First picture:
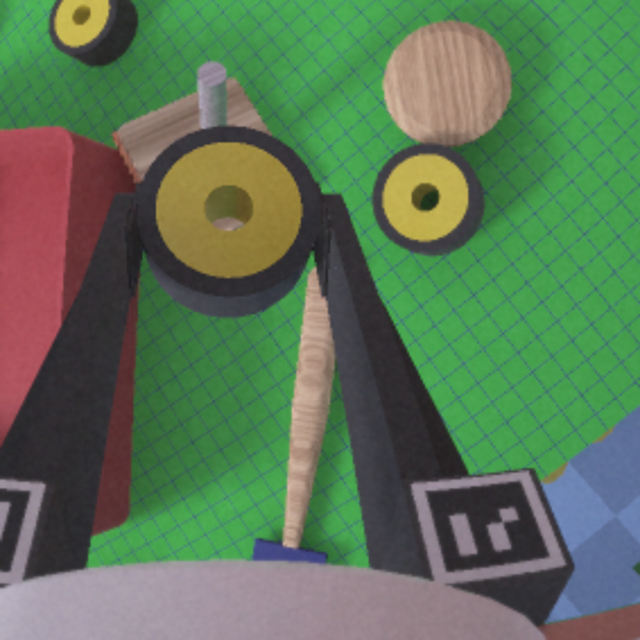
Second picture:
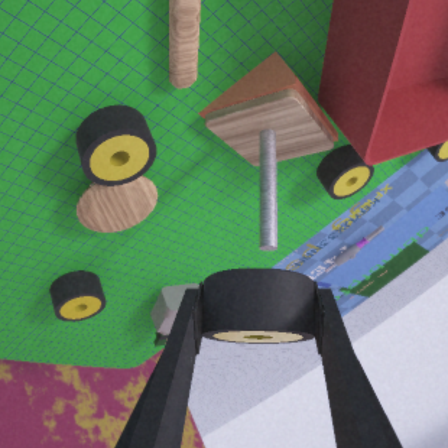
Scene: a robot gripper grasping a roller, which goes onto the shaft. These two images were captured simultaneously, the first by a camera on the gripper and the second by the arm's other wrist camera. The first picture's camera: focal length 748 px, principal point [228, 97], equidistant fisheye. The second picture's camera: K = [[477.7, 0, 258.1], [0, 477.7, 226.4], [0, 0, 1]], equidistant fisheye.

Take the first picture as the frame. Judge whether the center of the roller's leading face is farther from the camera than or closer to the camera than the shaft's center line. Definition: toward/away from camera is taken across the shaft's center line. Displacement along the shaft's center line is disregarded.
closer
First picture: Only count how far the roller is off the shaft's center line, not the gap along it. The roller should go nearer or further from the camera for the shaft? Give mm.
Further, 68.4 mm.
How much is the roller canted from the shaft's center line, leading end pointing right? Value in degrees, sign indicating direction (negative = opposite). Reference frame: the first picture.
-1
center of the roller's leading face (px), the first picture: [227, 238]
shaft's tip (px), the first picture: [211, 73]
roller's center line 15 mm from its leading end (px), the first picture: [228, 216]
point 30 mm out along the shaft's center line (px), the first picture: [210, 17]
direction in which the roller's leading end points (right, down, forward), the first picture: [-0.02, 0.50, 0.87]
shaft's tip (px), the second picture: [268, 248]
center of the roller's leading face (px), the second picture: [259, 282]
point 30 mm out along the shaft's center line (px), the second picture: [268, 305]
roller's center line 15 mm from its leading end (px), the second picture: [258, 322]
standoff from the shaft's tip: 33.4 mm
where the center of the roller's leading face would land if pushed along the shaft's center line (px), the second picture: [258, 196]
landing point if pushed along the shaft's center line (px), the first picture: [227, 278]
